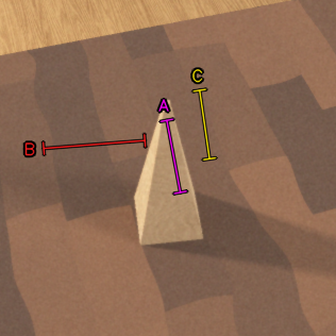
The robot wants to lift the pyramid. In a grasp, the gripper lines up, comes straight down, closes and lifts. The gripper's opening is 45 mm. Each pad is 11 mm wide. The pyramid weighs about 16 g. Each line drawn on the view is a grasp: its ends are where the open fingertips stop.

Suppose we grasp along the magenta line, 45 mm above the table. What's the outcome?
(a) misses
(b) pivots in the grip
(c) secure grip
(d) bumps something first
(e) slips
c
